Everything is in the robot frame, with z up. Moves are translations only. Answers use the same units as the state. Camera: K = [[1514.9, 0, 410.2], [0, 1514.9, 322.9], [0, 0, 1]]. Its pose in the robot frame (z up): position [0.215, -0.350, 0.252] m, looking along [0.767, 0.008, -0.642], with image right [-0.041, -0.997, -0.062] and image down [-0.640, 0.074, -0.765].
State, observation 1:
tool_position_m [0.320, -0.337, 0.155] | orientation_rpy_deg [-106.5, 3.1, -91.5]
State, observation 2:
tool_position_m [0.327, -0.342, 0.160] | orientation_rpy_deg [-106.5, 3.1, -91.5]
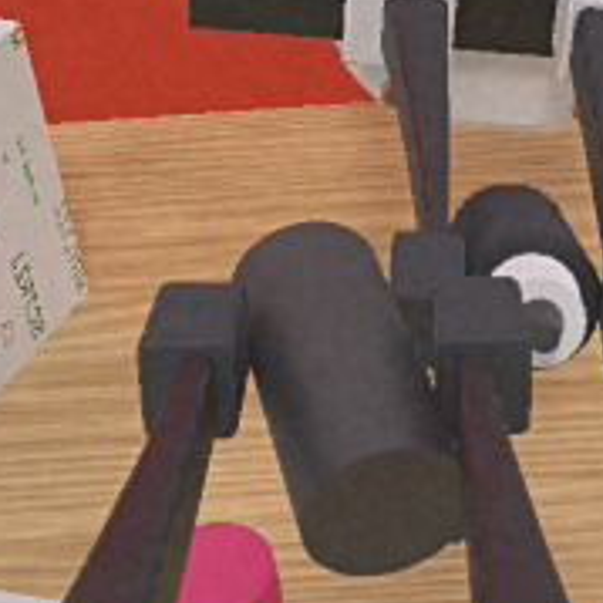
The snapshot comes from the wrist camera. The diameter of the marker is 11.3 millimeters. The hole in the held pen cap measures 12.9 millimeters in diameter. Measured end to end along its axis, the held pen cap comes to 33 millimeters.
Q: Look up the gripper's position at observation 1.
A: [0.320, -0.337, 0.155]
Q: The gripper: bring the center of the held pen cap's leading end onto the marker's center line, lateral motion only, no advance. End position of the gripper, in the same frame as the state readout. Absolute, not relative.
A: [0.323, -0.366, 0.152]
